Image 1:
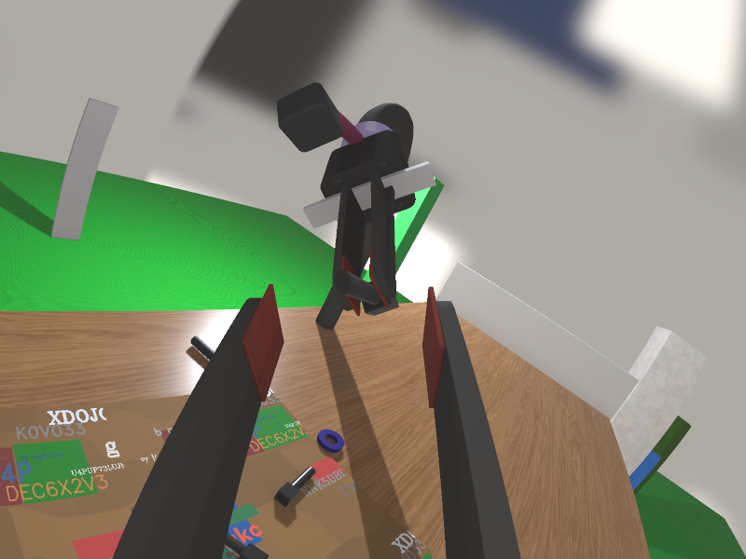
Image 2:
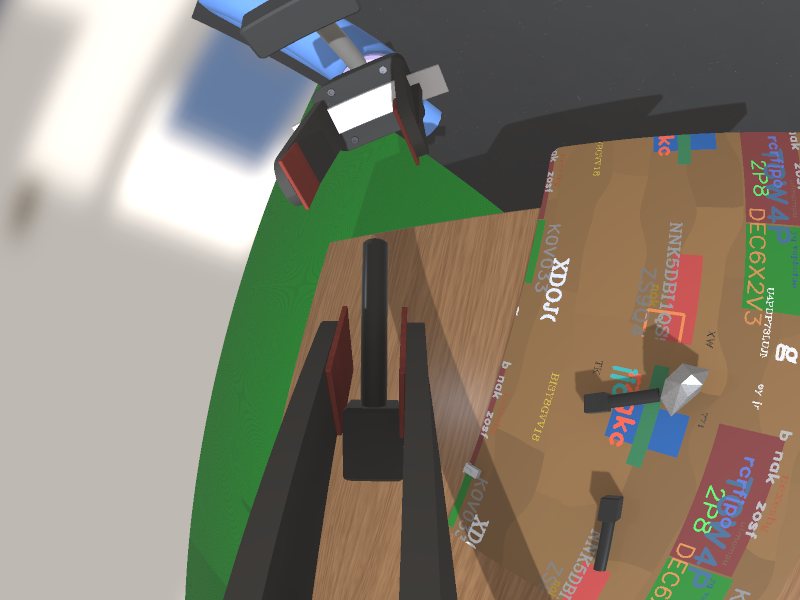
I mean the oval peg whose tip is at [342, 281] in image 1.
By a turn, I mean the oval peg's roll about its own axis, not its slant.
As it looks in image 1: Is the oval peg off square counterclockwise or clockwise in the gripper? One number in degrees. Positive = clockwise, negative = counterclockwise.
-4

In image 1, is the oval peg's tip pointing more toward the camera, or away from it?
toward
